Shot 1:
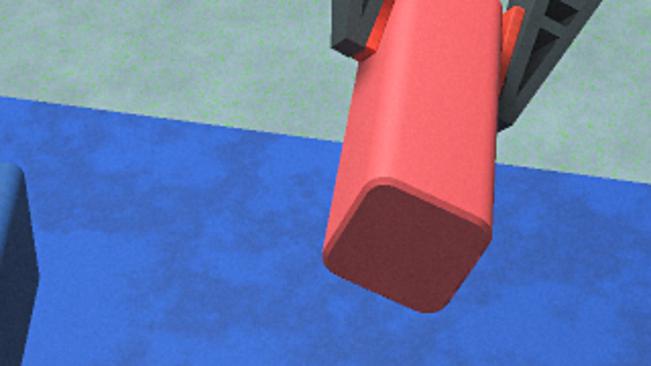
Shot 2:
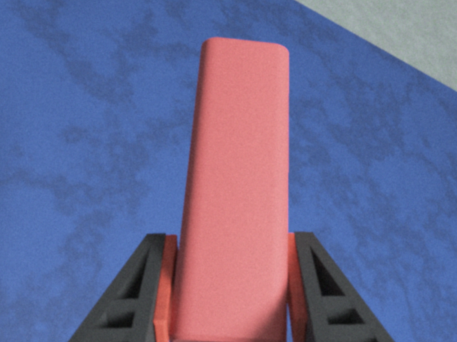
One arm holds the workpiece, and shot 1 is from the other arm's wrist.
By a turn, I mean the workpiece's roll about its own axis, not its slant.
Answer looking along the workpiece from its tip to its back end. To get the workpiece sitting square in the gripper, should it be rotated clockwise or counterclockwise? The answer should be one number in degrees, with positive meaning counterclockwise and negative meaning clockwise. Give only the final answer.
-5
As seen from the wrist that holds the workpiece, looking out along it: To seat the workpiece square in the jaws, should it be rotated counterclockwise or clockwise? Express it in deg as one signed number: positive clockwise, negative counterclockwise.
-5
